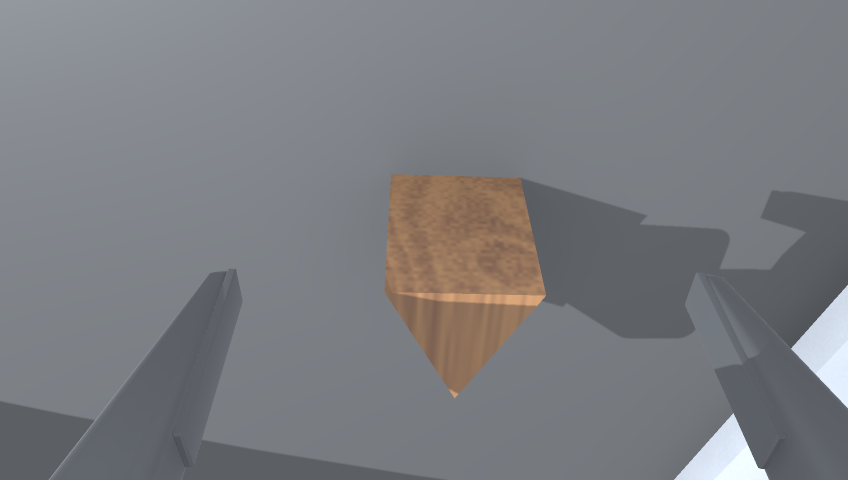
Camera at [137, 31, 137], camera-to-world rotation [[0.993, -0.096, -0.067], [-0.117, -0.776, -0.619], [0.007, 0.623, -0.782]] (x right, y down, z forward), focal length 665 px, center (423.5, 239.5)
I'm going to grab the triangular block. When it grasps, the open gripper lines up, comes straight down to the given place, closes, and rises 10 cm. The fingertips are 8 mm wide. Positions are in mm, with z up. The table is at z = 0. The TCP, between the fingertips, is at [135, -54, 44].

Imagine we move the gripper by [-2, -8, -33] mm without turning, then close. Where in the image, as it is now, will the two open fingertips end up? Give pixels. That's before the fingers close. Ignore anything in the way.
[269, 214] and [630, 217]

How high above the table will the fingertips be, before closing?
11 mm

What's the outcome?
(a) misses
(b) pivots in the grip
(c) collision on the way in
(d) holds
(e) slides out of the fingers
d
